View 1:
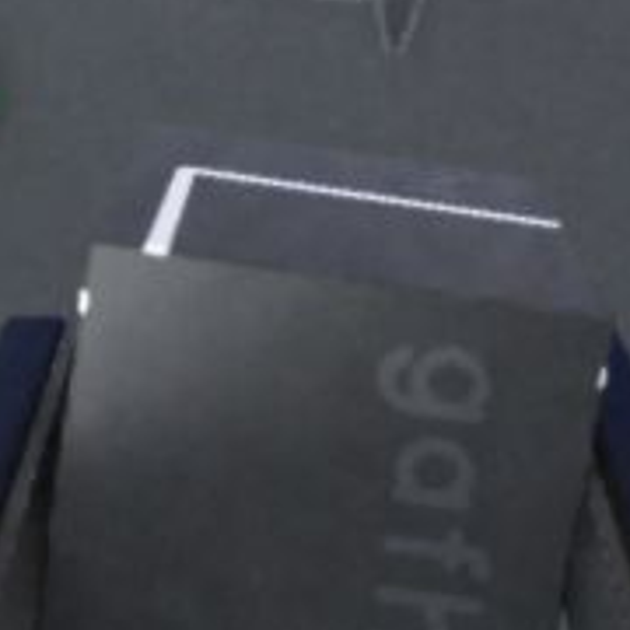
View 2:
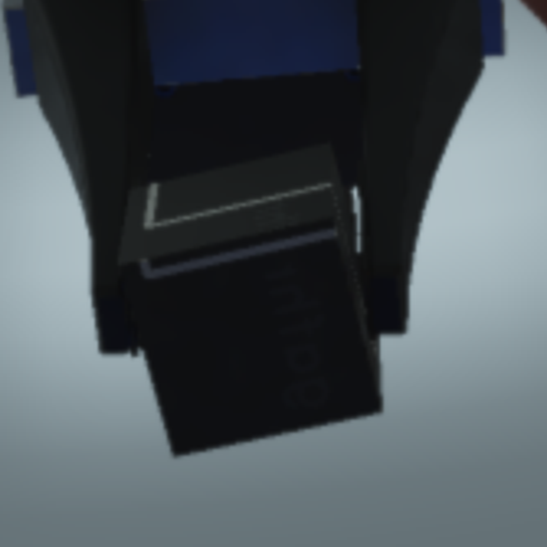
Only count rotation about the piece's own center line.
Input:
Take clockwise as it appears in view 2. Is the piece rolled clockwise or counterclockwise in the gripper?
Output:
counterclockwise
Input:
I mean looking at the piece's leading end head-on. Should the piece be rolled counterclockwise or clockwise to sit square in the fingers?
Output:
clockwise
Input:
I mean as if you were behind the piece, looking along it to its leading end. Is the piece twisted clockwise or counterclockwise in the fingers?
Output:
clockwise
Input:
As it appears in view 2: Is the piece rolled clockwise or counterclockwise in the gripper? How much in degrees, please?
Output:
counterclockwise, 9 degrees
